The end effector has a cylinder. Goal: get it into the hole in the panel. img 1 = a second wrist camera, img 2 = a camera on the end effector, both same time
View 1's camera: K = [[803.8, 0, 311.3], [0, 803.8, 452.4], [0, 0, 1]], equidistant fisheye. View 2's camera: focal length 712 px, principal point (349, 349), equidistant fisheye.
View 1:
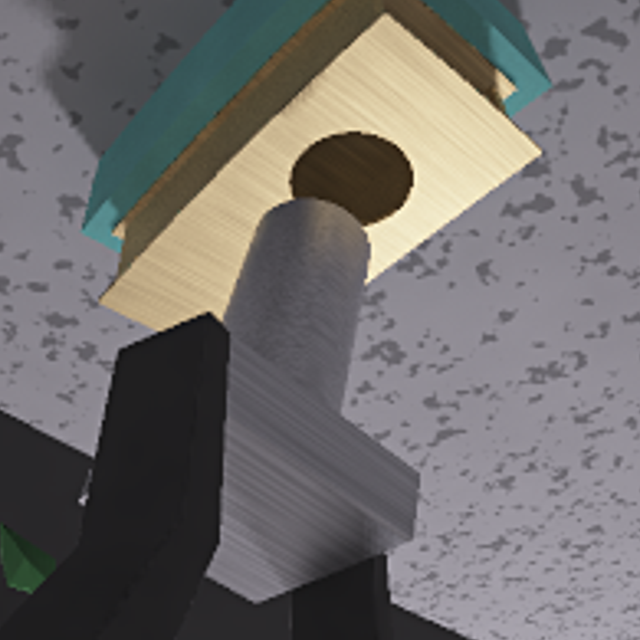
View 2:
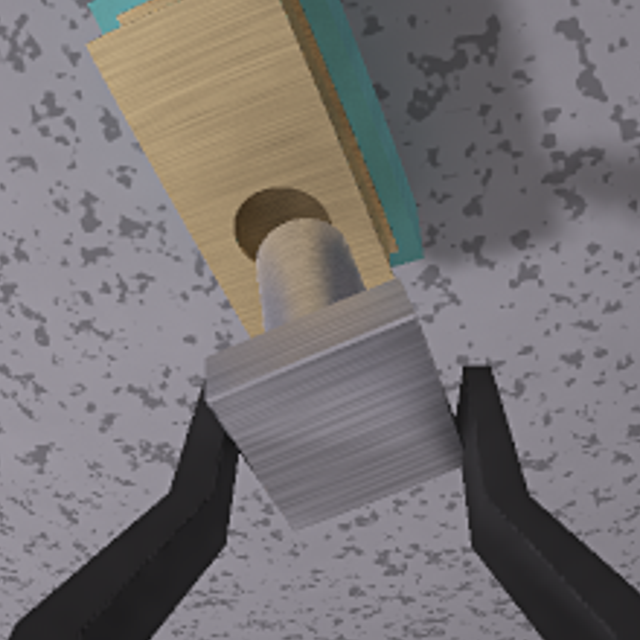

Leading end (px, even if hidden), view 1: (313, 241)
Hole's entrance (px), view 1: (351, 182)
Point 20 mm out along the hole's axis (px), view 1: (358, 247)
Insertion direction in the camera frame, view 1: [-0.03, -0.84, 0.54]
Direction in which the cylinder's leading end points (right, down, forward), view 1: [0.17, -0.78, 0.61]
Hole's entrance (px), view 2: (282, 230)
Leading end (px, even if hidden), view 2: (303, 258)
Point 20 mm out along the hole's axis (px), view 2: (275, 276)
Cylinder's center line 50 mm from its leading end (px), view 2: (337, 391)
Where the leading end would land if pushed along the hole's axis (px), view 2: (308, 210)
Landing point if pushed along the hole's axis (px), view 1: (310, 170)

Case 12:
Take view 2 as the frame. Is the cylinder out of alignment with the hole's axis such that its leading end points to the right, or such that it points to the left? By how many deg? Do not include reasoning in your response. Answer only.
Left, 9°

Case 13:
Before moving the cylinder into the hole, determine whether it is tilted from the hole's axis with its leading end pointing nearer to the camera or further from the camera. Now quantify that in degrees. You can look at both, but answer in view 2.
Further, 9°

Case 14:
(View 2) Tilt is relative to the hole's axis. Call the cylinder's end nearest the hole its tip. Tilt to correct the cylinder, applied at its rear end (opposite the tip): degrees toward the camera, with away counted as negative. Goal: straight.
-9°

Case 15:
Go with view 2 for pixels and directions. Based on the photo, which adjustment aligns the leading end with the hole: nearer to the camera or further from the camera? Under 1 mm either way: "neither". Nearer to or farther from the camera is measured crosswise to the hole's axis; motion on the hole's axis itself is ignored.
Further

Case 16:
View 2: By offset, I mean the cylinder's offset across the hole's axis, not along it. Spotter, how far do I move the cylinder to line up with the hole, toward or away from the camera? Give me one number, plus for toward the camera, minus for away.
-6.8 mm
